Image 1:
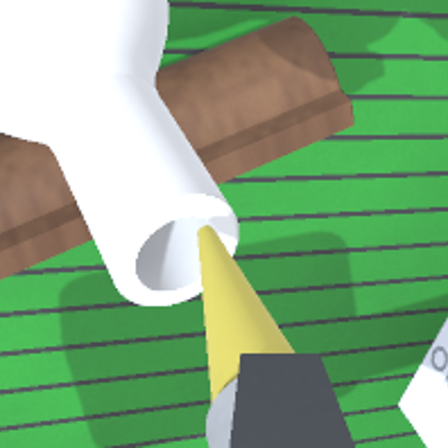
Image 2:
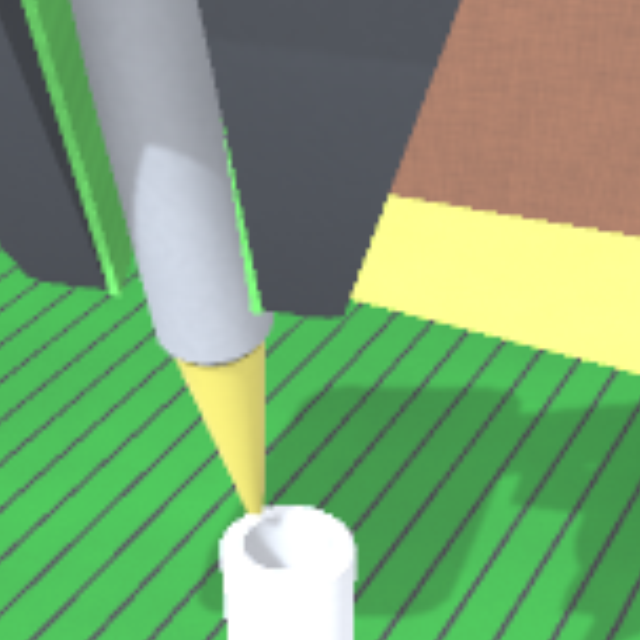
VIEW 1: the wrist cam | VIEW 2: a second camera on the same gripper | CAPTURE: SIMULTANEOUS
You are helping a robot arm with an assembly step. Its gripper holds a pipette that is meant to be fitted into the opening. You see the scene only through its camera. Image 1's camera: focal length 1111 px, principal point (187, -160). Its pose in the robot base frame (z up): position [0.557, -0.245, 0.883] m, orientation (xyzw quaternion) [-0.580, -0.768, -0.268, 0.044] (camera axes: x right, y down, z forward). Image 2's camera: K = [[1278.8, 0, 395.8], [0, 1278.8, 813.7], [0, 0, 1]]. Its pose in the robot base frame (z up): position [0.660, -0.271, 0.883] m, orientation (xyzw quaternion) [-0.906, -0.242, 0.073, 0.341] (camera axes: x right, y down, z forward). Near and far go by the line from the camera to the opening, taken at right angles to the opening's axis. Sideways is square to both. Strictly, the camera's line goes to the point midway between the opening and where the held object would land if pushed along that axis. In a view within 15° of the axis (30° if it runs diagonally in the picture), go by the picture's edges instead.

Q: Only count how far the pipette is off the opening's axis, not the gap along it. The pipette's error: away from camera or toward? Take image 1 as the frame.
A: Toward the camera.
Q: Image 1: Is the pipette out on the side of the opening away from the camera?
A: No
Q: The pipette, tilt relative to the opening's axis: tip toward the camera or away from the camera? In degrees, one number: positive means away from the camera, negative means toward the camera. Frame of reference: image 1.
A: 8
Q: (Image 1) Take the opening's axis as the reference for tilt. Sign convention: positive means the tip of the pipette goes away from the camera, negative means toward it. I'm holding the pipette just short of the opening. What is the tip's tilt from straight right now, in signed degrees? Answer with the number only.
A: 8
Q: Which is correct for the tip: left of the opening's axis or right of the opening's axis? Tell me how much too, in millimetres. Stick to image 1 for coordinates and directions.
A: 2.8 mm right
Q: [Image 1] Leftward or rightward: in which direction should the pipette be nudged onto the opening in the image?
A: Leftward
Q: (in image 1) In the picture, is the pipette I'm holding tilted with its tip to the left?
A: No
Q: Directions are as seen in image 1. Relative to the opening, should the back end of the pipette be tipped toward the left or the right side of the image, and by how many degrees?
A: Toward the right side, 8 degrees
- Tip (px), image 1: (205, 232)
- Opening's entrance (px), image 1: (178, 254)
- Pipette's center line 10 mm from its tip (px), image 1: (236, 321)
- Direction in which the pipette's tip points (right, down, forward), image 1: [-0.21, -0.32, 0.93]
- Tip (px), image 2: (255, 510)
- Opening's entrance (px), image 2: (287, 542)
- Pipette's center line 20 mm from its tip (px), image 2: (211, 307)
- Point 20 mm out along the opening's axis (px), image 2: (279, 317)
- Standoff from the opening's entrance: 1.6 mm
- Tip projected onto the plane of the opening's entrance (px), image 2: (256, 525)
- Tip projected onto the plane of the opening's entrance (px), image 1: (198, 219)
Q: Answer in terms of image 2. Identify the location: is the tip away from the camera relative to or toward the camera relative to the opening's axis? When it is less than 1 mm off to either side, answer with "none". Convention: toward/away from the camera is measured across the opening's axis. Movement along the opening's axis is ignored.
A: Away
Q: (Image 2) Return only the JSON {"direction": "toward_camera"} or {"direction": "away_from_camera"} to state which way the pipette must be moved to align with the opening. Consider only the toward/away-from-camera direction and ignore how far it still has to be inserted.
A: {"direction": "toward_camera"}
